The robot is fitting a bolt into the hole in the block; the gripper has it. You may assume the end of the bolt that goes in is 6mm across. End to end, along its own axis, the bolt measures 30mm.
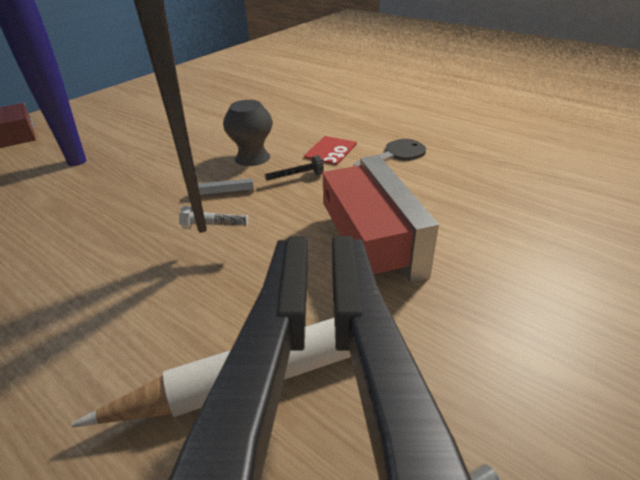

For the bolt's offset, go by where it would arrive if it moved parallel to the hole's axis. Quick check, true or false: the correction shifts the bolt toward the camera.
False
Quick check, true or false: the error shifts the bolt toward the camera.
True
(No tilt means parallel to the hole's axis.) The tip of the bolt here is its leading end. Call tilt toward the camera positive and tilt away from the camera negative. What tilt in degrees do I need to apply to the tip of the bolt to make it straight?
-9°
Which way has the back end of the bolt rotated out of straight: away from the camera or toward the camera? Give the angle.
Away from the camera, 9°
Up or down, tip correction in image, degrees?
Up 14°
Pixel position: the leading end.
[247, 221]
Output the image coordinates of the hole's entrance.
[328, 195]
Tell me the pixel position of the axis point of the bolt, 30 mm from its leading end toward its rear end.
[182, 217]
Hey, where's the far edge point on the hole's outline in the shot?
[326, 196]
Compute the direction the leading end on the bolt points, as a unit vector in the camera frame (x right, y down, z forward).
[1.00, 0.05, 0.07]
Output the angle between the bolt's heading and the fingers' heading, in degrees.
84°
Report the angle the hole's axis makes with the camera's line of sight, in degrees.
76°
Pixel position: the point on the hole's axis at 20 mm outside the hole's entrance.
[288, 203]
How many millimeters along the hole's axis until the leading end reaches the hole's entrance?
41.5 mm
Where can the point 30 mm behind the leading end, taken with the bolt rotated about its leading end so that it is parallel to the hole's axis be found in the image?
[182, 233]
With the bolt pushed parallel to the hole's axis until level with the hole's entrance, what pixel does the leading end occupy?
[332, 204]
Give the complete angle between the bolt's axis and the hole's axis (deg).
17°
